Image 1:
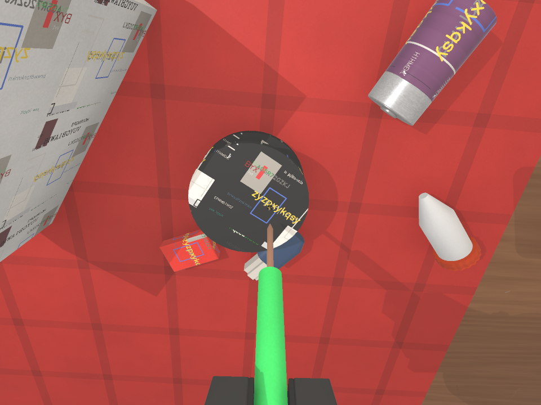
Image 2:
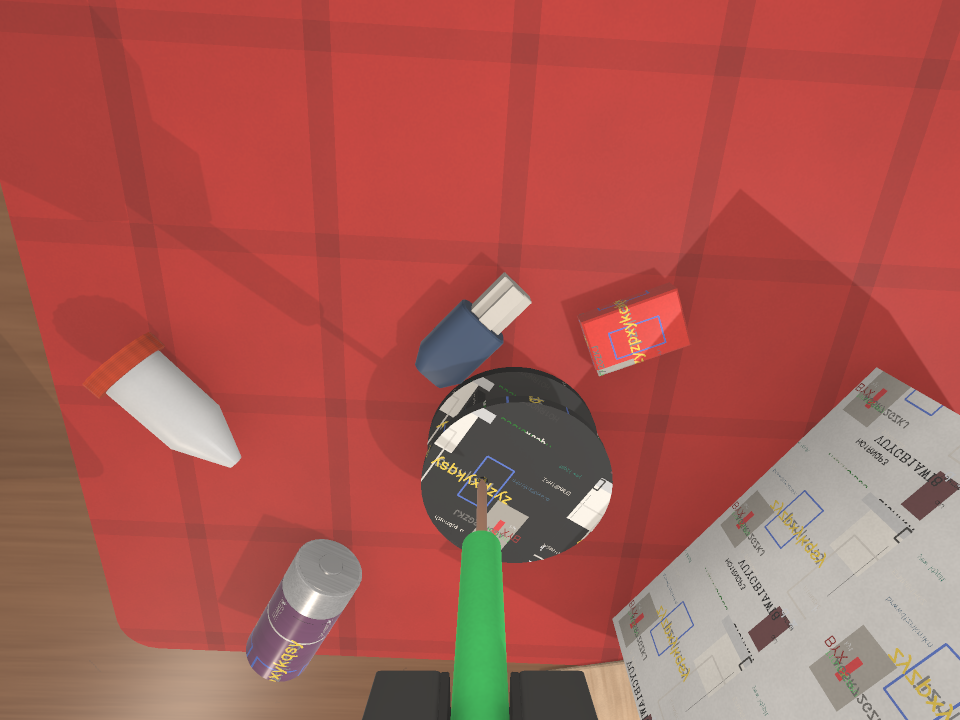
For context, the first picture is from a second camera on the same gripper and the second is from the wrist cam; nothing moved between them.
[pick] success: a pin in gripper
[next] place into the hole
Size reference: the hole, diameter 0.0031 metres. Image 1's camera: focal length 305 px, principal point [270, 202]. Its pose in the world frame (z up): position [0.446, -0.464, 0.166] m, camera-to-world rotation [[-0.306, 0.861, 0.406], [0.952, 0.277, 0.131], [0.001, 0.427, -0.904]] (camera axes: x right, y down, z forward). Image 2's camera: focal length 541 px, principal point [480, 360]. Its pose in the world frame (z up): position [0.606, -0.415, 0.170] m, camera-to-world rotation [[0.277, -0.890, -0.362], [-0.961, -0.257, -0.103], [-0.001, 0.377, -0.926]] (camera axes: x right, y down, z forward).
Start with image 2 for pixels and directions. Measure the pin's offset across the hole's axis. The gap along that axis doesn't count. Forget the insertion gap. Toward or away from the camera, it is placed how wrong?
Too much toward the camera
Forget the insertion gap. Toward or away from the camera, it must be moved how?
Away from the camera
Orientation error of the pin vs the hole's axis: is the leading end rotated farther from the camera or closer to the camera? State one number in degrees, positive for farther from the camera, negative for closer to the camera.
7
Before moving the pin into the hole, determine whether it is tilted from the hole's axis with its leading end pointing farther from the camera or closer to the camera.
farther
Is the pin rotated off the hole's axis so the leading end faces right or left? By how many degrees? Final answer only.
0 deg
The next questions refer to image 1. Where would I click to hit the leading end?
[270, 224]
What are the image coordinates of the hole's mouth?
[269, 207]
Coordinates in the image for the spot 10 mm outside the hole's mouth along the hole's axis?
[269, 216]
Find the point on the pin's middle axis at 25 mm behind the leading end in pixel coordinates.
[270, 259]
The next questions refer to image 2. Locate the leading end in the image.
[482, 479]
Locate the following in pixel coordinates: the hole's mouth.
[482, 480]
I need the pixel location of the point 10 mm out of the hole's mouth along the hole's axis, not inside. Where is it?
[483, 500]
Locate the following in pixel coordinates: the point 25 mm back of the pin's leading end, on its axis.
[481, 525]
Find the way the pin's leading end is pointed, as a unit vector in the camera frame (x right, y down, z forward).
[0.01, -0.26, 0.97]
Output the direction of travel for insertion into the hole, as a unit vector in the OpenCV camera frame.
[0.00, -0.38, 0.93]
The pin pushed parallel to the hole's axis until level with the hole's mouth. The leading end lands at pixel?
[482, 466]
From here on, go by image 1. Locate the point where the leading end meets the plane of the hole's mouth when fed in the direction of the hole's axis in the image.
[270, 217]
